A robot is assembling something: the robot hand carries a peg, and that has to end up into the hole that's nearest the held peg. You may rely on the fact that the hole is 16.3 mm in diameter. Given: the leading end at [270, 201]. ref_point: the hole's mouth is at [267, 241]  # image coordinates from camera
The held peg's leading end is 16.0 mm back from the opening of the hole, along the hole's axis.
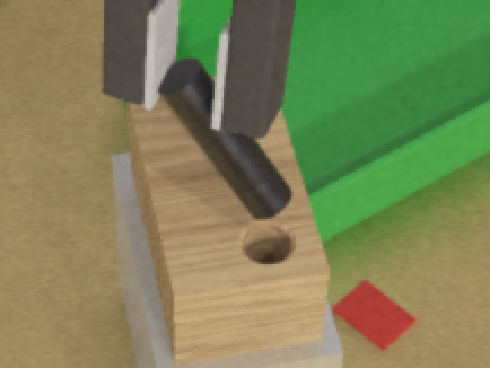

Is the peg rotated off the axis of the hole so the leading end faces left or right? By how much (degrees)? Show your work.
Leading end at [270, 201]
50 mm back along its center line: [190, 92]
If it were straight, that would be at [277, 96]
The difference has a component of 87.7 px left
At about 3.37 px/mm, that's 87.7 / 3.37 = 26.0 mm
Its upper end leans asin(26.0 / 50) = 31° that way, so its leading end points right
So: right, 31 deg

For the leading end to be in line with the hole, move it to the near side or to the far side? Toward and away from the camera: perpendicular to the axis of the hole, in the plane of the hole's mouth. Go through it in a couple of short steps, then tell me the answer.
Leading end at [270, 201], hole at [267, 241]
Gap along the axis ≈ 16.0 mm
Pushed straight in, it lands at [268, 231]
Its miss has a component of 10.0 px to the far side
Scale that way ≈ 2.44 px/mm
Offset = 10.0 / 2.44 = 4.1 mm
So: near side

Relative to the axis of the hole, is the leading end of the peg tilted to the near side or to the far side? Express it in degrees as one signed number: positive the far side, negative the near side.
-9

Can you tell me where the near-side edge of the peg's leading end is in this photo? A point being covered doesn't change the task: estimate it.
[268, 219]

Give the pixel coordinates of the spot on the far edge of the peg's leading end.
[273, 185]

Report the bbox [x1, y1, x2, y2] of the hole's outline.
[242, 222, 291, 261]

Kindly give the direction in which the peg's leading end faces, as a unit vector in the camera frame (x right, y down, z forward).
[0.48, 0.63, 0.61]

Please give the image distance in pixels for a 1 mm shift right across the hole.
3.1

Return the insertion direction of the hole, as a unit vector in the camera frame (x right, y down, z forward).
[-0.04, 0.58, 0.81]

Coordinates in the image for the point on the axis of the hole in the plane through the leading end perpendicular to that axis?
[269, 211]
